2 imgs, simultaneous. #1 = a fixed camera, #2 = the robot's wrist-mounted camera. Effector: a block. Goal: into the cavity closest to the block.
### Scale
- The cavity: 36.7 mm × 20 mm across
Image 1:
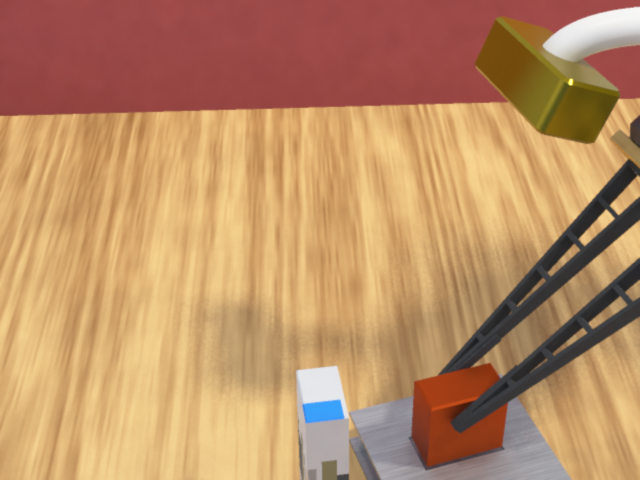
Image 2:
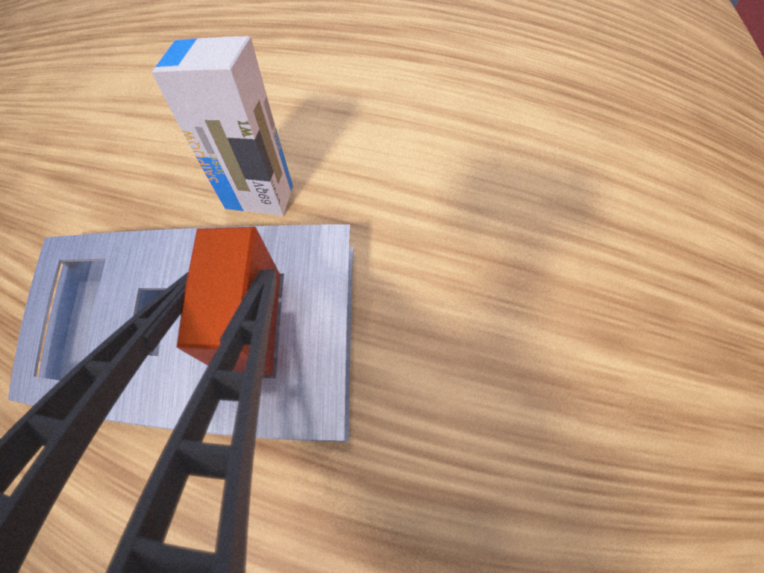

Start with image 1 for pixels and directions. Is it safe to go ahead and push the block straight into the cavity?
Yes. It's lined up and straight, so slide it straight in.
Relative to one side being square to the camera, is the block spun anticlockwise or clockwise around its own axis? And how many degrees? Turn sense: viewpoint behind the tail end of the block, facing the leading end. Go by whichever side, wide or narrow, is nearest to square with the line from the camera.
28.0 deg anticlockwise
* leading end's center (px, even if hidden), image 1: (456, 442)
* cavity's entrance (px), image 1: (456, 443)
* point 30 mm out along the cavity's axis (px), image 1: (460, 394)
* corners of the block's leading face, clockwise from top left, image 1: (413, 438), (483, 420), (499, 447), (428, 466)
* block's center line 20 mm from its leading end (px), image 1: (459, 410)
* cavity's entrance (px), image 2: (251, 323)
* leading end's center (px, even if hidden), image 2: (251, 323)
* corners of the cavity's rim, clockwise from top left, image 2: (230, 273), (284, 273), (275, 378), (218, 375)
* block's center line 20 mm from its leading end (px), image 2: (232, 303)
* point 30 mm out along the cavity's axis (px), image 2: (221, 290)
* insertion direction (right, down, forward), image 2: [0.00, 0.38, 0.92]
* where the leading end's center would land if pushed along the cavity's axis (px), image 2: (251, 323)
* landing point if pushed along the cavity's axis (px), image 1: (456, 443)
